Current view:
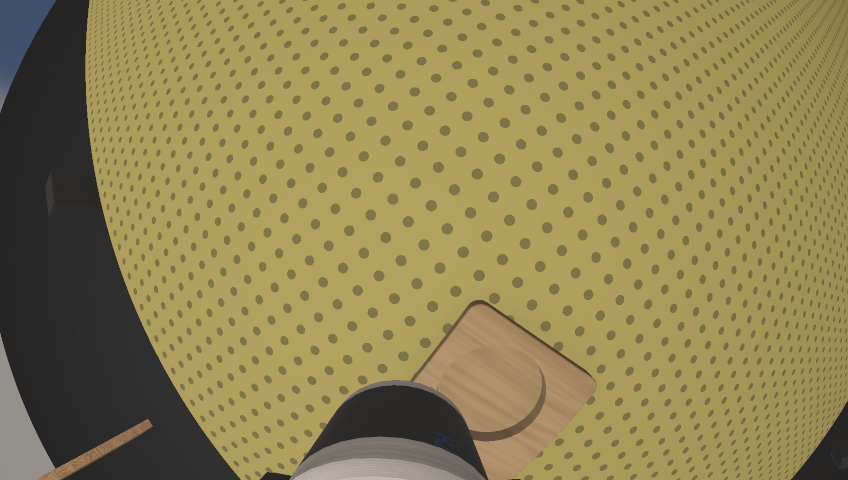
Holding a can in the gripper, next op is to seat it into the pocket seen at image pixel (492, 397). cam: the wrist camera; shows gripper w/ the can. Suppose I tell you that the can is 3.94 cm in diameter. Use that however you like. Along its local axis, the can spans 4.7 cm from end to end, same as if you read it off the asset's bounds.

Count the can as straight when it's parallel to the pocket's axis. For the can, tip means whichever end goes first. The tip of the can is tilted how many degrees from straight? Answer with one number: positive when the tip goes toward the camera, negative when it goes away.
-9°
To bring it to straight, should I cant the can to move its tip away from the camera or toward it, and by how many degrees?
Tip toward the camera, 9°
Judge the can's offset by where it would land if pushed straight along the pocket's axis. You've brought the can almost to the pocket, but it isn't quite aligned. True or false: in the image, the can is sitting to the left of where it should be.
True
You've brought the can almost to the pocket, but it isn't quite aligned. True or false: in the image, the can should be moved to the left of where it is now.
False
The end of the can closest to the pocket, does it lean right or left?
It leans left.
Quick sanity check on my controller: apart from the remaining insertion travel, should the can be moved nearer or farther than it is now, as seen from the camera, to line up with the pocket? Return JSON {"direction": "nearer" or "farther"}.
{"direction": "farther"}
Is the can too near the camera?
Yes
